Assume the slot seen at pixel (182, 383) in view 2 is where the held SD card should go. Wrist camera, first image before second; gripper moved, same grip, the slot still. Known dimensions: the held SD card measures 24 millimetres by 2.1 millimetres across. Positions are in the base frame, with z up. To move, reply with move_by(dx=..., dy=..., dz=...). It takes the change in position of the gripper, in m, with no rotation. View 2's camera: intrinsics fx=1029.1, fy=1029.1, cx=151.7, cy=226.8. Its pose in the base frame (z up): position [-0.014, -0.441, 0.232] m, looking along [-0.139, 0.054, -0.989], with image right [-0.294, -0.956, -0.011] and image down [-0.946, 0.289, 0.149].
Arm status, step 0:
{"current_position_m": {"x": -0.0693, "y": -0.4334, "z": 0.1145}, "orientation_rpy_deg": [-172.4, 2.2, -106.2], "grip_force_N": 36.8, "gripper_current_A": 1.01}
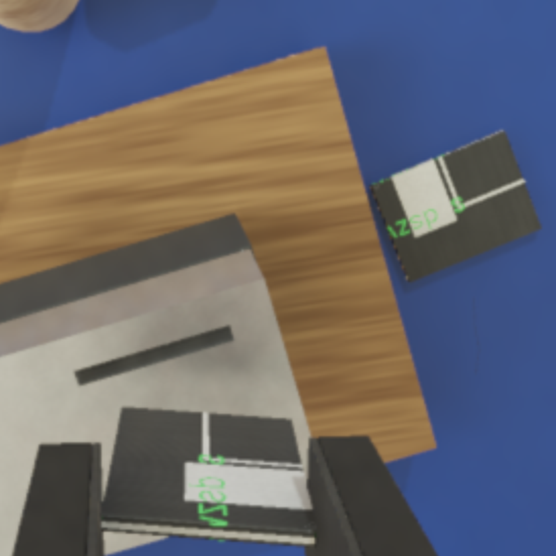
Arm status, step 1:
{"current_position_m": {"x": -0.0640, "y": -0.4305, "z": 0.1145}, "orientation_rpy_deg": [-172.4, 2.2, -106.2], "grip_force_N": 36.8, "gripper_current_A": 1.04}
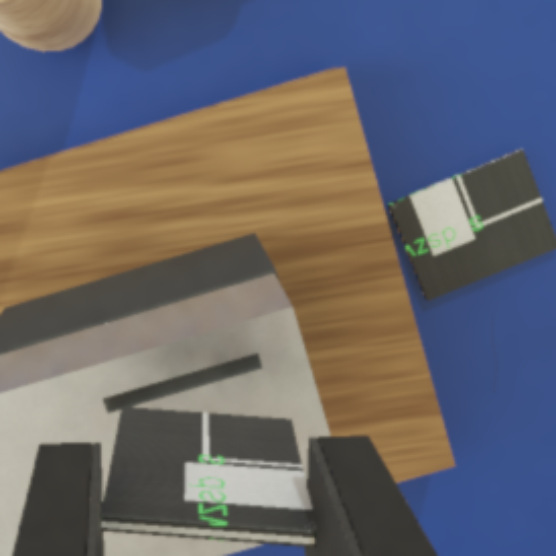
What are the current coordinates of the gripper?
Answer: {"x": -0.0640, "y": -0.4305, "z": 0.1145}

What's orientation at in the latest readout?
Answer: [-172.4, 2.2, -106.2]

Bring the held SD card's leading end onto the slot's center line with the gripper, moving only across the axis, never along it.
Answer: move_by(dx=0.0031, dy=0.0024, dz=0.0000)

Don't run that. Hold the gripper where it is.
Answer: move_by(dx=0.0000, dy=0.0000, dz=0.0000)
